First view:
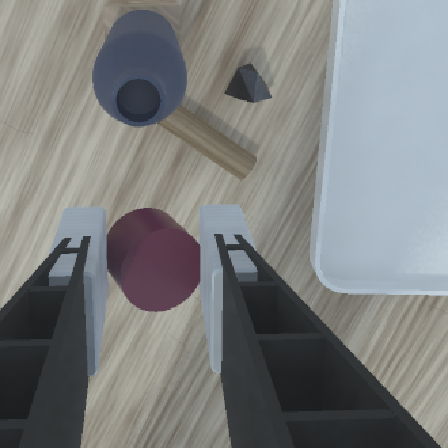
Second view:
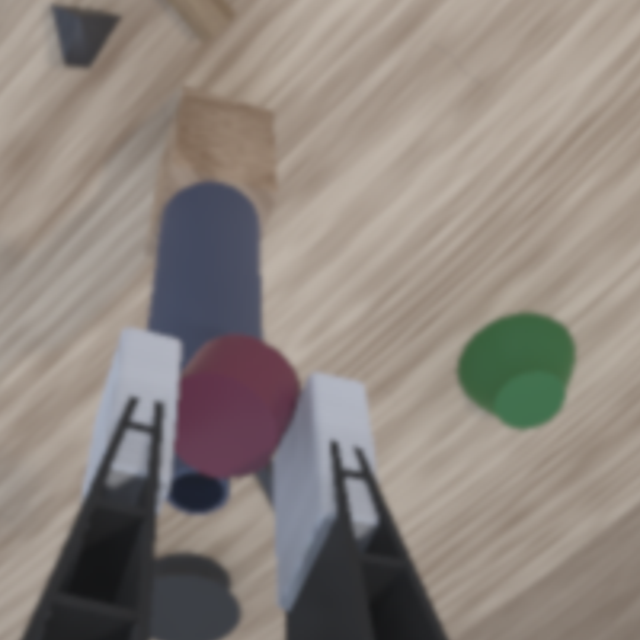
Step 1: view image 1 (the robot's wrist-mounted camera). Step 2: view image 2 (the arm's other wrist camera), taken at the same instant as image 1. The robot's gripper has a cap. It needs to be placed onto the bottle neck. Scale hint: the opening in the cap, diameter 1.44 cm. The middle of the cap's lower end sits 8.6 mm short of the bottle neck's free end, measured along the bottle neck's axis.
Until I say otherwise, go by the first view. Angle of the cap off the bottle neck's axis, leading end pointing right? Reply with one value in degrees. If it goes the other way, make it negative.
-20
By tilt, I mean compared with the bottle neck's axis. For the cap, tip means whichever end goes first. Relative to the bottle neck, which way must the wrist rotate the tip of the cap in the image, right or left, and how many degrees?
Right, 20 degrees
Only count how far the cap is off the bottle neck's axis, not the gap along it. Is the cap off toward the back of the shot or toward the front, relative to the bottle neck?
Toward the back
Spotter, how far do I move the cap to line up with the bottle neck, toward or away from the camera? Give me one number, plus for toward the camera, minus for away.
+32.6 mm
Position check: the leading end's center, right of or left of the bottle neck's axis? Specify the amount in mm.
2.1 mm right
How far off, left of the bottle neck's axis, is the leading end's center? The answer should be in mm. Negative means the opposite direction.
-2.1
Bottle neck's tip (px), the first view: (138, 100)
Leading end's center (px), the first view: (142, 246)
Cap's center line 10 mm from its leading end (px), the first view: (157, 264)
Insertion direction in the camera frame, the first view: [-0.04, -0.26, 0.96]
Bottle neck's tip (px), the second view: (196, 492)
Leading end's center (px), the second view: (245, 385)
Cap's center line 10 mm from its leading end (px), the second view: (225, 416)
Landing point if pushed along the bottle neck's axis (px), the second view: (245, 356)
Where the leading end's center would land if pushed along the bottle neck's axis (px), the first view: (142, 232)
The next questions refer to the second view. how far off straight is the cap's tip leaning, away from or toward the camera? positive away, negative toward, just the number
+6°
